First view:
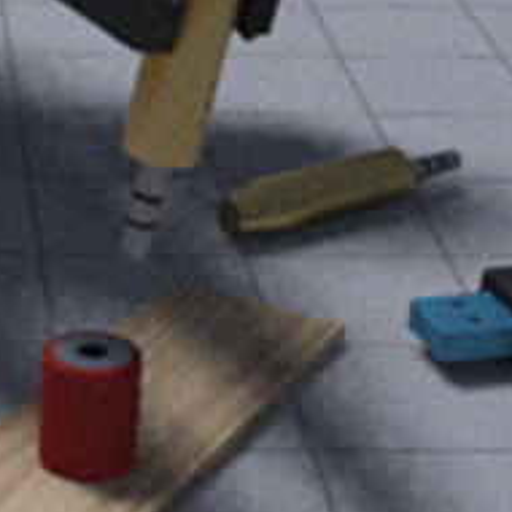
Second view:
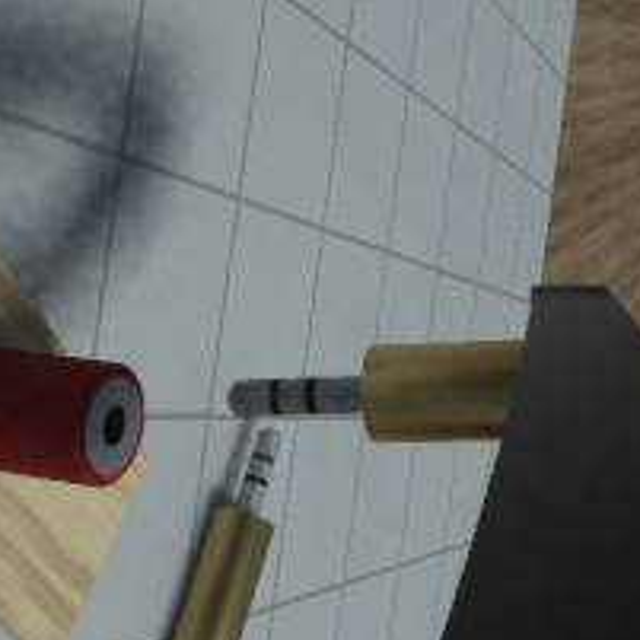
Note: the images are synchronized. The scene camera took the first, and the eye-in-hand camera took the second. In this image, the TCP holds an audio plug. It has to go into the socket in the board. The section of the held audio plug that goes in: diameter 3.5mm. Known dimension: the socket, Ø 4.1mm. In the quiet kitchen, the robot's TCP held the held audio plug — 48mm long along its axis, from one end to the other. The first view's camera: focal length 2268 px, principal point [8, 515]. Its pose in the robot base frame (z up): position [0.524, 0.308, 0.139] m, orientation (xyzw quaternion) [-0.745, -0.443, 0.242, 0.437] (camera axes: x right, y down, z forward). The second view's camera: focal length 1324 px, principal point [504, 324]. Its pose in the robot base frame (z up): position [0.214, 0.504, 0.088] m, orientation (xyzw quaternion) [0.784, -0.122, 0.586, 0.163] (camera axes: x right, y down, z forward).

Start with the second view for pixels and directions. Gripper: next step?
Tilt the audio plug's back end 9° toward the bottom of the picture and 5° to the near side, pivoting on its tip. Move the audio plug 4.3 mm toward the bottom of the picture and 0.9 mm to the far side. Then slide it straight in.
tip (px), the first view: [133, 254]
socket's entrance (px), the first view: [92, 351]
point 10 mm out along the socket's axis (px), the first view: [96, 276]
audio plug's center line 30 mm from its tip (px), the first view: [192, 21]
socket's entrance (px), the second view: [113, 426]
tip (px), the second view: [232, 398]
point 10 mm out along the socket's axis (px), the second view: [205, 439]
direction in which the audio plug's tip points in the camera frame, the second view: [-0.99, 0.04, 0.16]
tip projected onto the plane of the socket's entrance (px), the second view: [116, 382]
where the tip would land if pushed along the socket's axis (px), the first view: [127, 349]
